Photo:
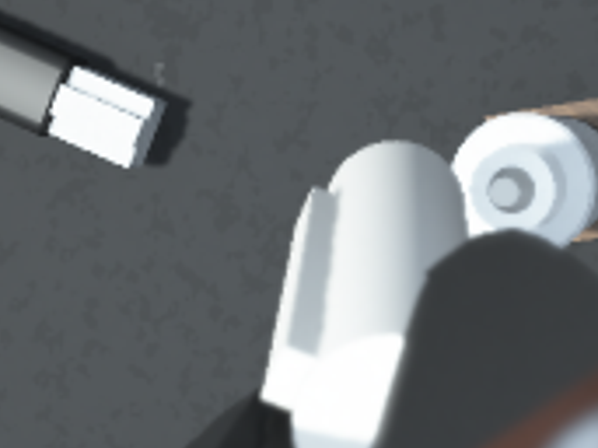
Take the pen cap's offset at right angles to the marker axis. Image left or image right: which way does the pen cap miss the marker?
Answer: Image left
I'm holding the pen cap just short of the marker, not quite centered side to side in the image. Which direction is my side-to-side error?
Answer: Leftward.
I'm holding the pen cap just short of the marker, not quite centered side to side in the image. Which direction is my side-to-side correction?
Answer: Rightward.
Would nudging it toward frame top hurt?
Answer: No
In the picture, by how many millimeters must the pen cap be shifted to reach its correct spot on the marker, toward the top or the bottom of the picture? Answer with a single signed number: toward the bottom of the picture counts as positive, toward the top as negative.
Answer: -1 mm
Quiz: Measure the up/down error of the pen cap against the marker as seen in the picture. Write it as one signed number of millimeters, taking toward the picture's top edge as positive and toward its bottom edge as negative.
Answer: -1 mm
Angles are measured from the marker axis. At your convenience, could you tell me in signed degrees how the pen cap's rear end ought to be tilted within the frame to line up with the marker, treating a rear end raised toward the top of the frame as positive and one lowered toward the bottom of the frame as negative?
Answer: +15°
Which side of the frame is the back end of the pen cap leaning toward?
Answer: Right
